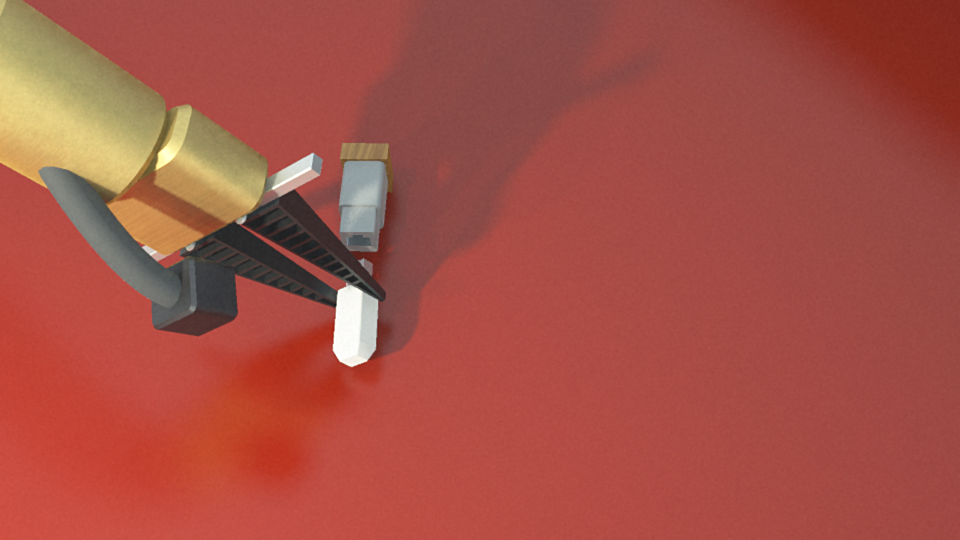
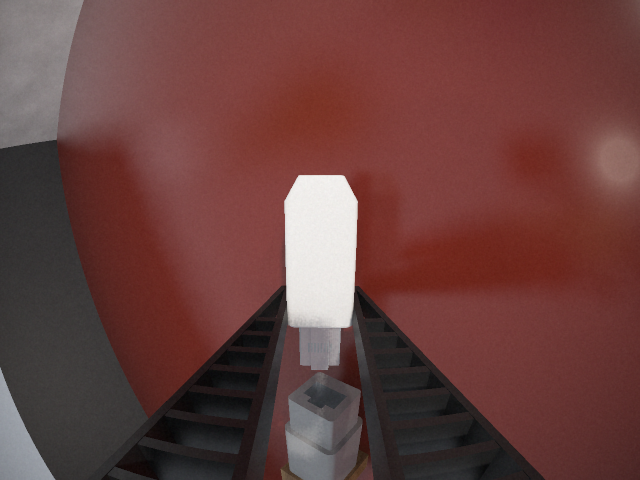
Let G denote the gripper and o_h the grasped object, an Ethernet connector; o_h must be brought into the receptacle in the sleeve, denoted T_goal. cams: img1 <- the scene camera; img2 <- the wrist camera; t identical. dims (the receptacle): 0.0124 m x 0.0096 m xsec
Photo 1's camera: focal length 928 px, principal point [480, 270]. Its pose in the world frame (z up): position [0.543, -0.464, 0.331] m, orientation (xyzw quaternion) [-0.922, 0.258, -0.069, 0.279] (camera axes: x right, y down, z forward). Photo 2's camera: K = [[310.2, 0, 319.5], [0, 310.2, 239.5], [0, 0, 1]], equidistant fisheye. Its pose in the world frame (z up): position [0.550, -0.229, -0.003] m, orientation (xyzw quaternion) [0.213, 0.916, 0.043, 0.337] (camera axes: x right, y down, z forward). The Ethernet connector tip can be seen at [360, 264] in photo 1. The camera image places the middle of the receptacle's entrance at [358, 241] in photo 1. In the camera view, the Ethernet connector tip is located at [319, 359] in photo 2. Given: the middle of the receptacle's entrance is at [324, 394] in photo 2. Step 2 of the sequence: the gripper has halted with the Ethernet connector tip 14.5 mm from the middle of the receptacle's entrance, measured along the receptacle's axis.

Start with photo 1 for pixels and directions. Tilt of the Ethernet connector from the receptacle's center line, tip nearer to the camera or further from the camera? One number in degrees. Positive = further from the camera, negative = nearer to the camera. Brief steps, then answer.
If it were straight, the Ethernet connector would be seen about 57° from end-on
It's seen about 59° from end-on
Its back end leans 59 - 57 = 2° further from the camera, so its tip points nearer to the camera
Answer: -2
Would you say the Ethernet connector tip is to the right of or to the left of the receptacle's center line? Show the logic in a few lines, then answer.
Tip at [360, 264], receptacle at [358, 241]
Gap along the axis ≈ 14.5 mm
Pushed straight in, it lands at [362, 241]
Its miss has a component of 4.0 px to the right
Scale that way ≈ 1.93 px/mm
Offset = 4.0 / 1.93 = 2.1 mm
Answer: right
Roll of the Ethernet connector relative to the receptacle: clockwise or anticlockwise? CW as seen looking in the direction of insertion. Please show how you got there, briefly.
Across its tip, its midline runs from [354, 261] to [366, 268]
Matched to the receptacle, that would run from [359, 260] to [361, 269]
So it's rolled about 36° anticlockwise
Answer: anticlockwise
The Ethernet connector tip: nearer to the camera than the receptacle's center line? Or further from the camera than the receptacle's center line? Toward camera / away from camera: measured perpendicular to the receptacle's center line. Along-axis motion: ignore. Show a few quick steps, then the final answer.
Photo 1: tip at [360, 264], receptacle at [358, 241]
Photo 2: tip at [319, 359], receptacle at [324, 394]
Let g be the gap along the axis, d the offset away from photo 1's camera, and s the offset to the right in photo 1
s ≈ 2.1 mm
In photo 1 it looks 11.6 mm out along the axis: 0.82 g + 0.57 d = 11.6
In photo 2 it looks -1.9 mm across the axis (right is positive): 0.72 d - 0.7 s = -1.9
Solving: g = 14.6 mm, d = -0.6 mm
Answer: nearer
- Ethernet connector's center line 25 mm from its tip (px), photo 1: [357, 307]
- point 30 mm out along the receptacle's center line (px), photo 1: [353, 290]
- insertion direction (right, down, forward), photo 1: [0.02, -0.84, 0.55]
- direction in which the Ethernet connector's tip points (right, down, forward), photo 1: [-0.01, -0.86, 0.52]
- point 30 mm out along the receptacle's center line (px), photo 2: [326, 319]
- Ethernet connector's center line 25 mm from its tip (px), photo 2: [320, 285]
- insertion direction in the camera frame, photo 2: [-0.01, 0.96, 0.28]
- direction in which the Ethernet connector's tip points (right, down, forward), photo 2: [-0.01, 0.97, 0.24]
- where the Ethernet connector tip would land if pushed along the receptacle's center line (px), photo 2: [319, 392]
